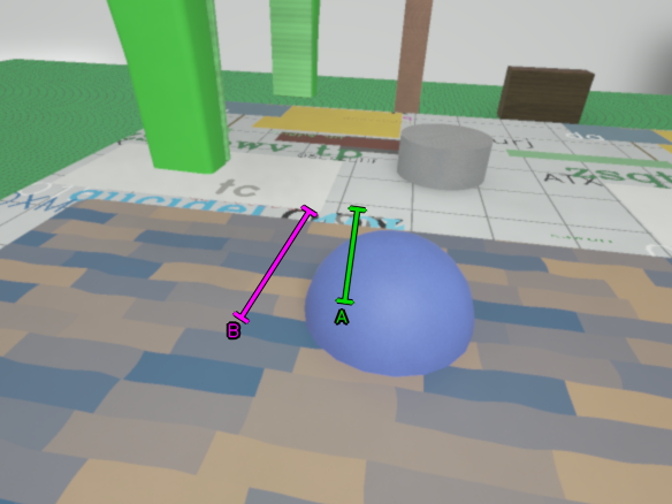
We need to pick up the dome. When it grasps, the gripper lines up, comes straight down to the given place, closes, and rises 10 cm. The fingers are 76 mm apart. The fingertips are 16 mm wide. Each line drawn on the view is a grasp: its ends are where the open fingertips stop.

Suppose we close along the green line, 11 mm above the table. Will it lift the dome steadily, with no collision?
No
